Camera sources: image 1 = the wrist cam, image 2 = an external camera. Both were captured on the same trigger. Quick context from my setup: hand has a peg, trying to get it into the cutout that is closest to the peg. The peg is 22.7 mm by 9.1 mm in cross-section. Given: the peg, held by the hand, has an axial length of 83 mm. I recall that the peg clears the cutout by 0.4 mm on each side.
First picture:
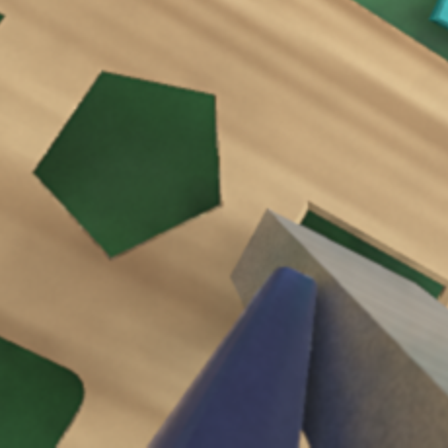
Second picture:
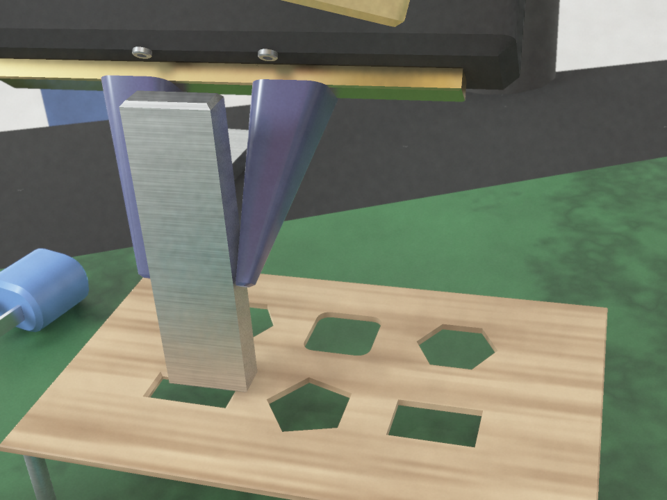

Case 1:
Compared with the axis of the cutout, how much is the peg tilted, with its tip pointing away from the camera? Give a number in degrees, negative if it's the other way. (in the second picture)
0
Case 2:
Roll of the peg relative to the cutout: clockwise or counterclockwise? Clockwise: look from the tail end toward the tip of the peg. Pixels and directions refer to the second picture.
Counterclockwise
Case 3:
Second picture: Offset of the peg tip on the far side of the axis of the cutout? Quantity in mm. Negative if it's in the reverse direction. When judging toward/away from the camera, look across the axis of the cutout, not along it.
-1.7
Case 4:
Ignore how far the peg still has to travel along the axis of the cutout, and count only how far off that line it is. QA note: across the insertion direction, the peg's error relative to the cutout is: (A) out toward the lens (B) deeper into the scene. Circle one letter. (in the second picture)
A
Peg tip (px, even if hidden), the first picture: [323, 277]
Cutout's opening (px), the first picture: [363, 283]
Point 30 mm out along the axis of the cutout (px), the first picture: [445, 355]
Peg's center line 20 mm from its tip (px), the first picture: [365, 323]
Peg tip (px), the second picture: [214, 380]
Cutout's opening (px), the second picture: [192, 389]
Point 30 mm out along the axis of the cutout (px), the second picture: [176, 299]
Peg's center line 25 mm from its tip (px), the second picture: [202, 305]
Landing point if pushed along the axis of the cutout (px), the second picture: [215, 388]
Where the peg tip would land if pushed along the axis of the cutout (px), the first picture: [318, 272]
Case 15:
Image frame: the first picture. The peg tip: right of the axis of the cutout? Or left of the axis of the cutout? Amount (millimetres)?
6.2 mm left
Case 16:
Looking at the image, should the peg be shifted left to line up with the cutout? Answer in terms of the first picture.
No
